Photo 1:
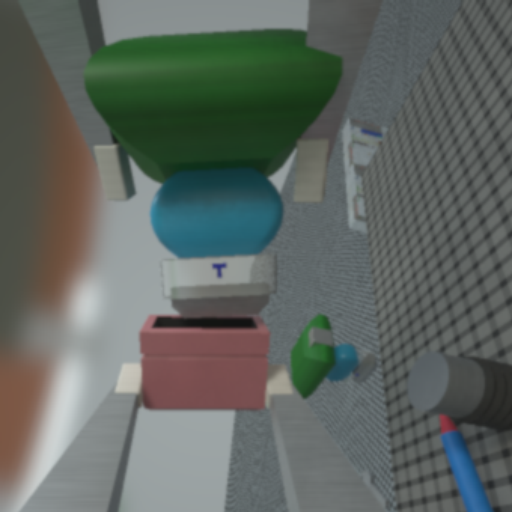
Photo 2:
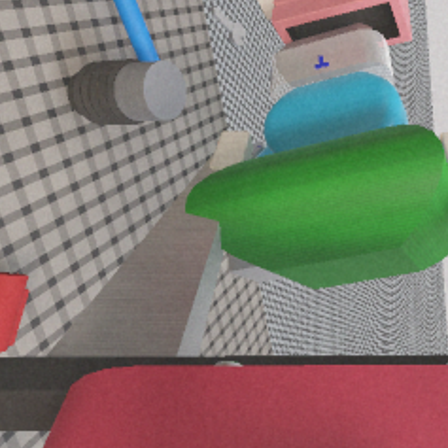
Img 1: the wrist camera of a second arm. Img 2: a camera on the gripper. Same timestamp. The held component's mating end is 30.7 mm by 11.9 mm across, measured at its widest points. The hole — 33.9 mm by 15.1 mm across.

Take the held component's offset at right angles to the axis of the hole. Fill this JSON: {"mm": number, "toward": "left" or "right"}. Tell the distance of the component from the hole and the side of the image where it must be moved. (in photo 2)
{"mm": 5, "toward": "right"}
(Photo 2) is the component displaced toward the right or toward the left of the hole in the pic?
toward the left
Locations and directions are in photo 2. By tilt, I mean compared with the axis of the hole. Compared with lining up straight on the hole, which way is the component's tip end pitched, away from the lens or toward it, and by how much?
Toward the lens, 5°
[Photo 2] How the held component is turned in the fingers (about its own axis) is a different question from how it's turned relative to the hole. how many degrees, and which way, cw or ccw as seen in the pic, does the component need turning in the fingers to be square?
17° cw
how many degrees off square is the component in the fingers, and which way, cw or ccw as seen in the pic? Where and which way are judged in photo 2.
17° ccw
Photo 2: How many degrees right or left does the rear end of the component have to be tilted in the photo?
5° left.
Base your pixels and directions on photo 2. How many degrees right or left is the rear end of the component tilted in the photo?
5° right.
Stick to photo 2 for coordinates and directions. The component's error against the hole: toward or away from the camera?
Away
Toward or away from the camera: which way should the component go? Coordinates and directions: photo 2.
Toward the camera
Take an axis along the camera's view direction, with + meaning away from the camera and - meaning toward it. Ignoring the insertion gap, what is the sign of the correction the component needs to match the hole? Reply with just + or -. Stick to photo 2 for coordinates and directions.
-
